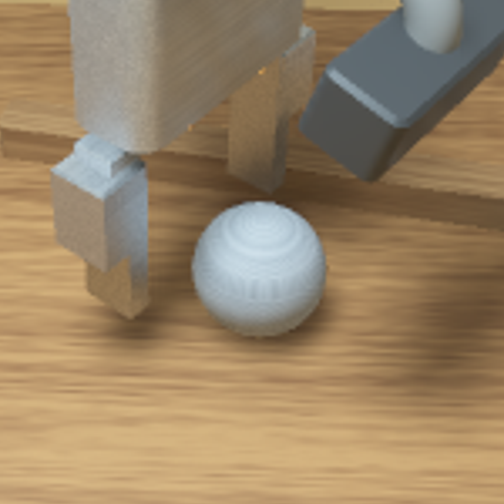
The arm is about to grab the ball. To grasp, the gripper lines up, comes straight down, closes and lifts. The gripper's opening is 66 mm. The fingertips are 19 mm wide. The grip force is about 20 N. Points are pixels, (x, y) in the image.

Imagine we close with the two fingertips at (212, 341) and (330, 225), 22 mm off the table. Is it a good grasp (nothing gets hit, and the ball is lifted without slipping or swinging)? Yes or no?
Yes
